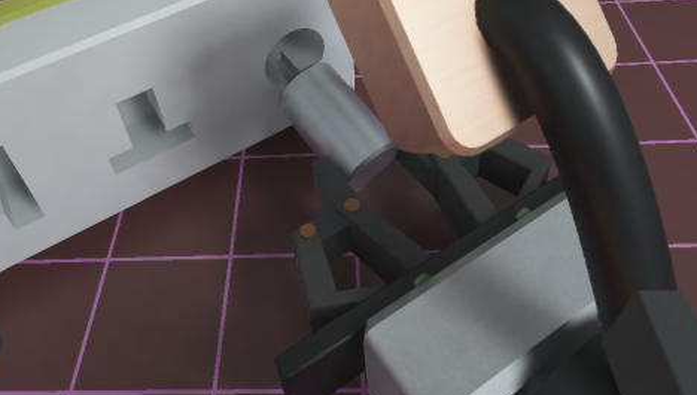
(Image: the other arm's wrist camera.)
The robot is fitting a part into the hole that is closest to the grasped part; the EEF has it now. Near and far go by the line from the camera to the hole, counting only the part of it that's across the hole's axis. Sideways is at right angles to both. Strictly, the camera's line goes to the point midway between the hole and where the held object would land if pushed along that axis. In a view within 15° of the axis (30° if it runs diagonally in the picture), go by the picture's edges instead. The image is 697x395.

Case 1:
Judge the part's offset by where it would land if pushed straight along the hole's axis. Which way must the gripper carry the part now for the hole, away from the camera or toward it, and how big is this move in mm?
Toward the camera, 8.0 mm.
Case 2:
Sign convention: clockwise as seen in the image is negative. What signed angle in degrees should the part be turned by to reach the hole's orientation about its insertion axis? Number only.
11
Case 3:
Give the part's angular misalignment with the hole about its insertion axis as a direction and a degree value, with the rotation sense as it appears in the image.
clockwise 11 deg
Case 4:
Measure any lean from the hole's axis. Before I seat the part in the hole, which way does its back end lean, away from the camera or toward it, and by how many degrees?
Away from the camera, by 17 degrees.
